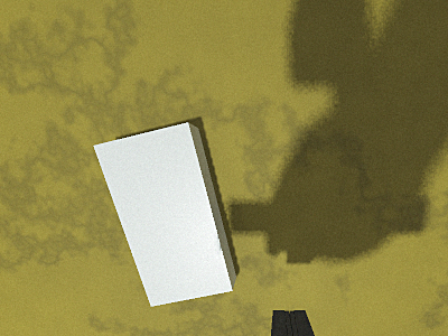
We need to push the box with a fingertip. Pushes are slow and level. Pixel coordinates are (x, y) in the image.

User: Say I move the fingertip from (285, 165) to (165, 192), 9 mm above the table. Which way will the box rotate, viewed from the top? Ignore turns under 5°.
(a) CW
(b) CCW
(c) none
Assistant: b
